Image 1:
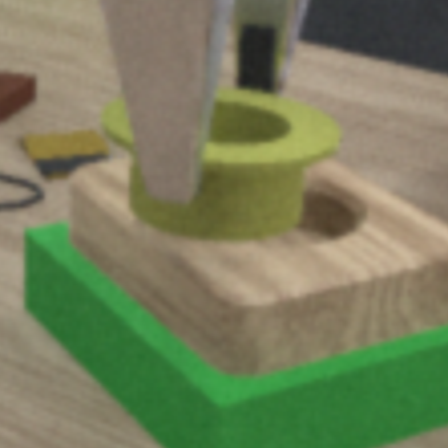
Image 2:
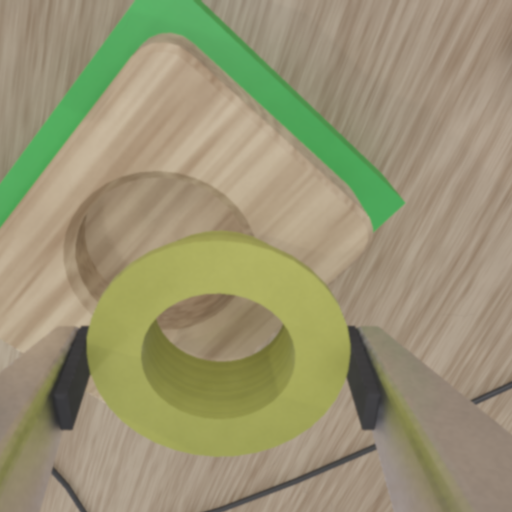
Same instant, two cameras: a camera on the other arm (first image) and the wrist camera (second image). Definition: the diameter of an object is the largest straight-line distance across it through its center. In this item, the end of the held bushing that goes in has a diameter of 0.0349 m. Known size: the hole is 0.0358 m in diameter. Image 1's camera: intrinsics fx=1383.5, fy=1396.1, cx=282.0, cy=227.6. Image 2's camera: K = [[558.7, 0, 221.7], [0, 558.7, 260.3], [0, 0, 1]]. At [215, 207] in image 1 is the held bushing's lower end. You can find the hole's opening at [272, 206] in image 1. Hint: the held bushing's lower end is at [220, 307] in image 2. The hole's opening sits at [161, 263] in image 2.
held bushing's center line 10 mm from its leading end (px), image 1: [218, 160]
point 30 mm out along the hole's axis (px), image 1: [281, 66]
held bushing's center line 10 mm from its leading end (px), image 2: [219, 334]
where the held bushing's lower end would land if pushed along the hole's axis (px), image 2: [220, 299]
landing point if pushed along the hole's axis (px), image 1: [214, 221]

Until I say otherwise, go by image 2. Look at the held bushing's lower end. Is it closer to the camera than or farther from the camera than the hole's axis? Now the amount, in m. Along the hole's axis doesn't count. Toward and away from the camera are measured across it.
0.0078 m farther

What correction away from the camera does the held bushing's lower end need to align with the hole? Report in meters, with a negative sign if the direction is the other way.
-0.0078

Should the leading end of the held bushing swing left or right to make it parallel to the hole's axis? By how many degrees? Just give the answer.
2° left

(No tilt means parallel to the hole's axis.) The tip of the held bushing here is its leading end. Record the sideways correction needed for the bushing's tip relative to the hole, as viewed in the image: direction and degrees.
Left, 2°
